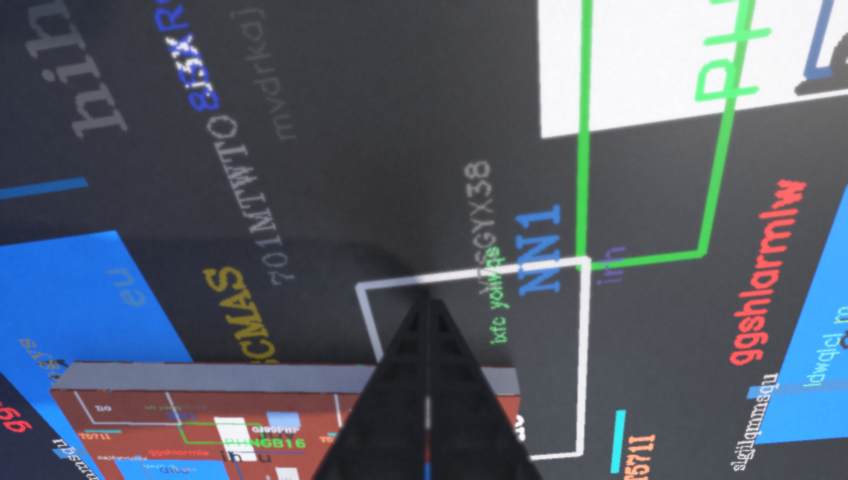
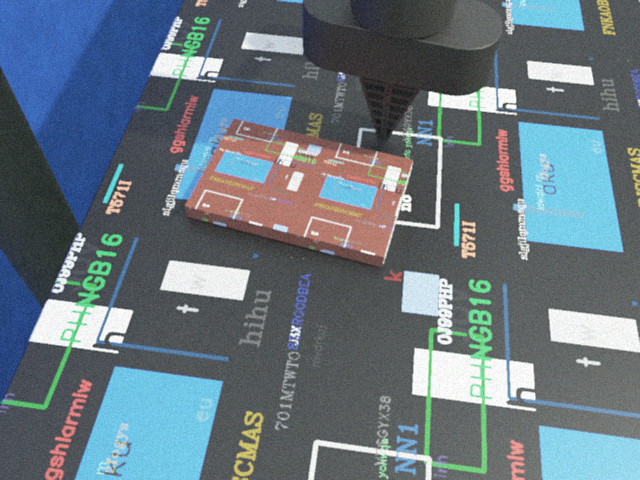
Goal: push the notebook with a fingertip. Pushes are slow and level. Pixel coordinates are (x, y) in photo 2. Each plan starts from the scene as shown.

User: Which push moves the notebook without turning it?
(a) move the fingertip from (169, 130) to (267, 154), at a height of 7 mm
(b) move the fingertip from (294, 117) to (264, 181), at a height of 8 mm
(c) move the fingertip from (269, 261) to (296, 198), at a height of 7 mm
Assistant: (c)
